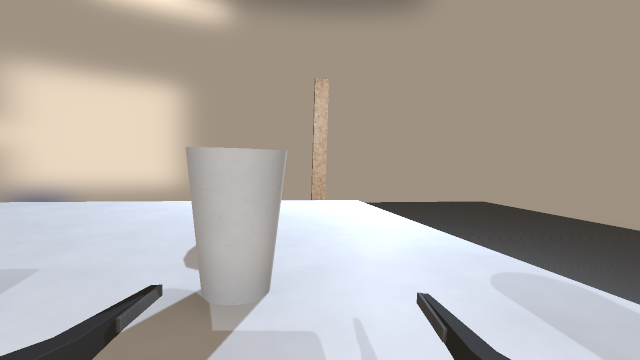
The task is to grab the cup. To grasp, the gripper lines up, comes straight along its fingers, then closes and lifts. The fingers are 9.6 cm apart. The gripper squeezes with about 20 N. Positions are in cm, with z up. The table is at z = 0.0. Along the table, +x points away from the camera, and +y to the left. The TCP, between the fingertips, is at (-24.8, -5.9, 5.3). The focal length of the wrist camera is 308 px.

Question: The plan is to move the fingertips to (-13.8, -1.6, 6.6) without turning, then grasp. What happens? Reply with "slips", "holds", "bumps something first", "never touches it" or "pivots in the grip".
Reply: holds
